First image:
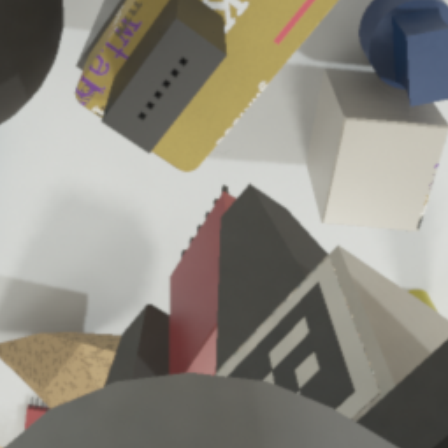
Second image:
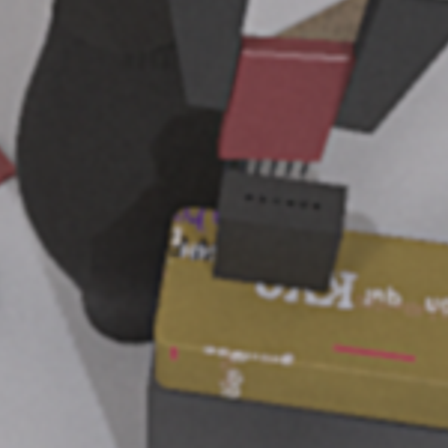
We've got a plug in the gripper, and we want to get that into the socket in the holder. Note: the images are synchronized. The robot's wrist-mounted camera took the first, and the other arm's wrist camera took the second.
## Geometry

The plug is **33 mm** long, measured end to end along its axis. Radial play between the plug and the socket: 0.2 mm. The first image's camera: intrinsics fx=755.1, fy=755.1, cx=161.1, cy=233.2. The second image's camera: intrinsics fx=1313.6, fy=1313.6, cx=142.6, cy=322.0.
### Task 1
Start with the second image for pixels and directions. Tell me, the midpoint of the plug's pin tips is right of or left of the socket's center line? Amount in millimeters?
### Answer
Left, 4.1 mm

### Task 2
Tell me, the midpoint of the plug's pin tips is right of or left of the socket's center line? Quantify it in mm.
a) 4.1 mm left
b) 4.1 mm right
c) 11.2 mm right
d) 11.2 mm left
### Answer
a

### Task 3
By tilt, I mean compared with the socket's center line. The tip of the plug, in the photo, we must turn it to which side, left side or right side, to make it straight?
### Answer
right

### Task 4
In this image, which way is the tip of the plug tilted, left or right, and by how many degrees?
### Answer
Left, 4 degrees

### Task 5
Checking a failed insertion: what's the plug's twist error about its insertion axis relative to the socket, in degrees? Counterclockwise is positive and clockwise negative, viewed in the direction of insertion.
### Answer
8°

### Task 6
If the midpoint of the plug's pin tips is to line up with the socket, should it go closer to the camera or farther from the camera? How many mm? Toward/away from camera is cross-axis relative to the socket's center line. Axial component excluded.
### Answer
Farther, 12.7 mm

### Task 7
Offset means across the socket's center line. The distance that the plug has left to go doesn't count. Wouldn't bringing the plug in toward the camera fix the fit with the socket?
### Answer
No

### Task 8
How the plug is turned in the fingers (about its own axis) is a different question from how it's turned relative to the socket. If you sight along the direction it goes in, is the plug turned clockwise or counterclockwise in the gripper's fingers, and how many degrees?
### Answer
Counterclockwise, 8 degrees

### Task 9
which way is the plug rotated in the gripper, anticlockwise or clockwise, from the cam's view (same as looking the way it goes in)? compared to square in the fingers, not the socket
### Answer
anticlockwise
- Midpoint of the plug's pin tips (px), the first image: (204, 220)
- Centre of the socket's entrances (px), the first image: (162, 89)
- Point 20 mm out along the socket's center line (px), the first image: (156, 135)
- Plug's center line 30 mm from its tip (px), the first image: (214, 334)
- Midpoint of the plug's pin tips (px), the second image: (264, 173)
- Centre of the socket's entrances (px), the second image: (283, 201)
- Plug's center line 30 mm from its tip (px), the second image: (294, 59)
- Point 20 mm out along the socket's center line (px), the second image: (293, 139)
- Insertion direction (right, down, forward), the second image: [0.00, 0.46, 0.89]
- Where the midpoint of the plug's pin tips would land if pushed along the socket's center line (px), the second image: (252, 255)
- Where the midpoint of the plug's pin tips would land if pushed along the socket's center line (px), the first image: (204, 145)
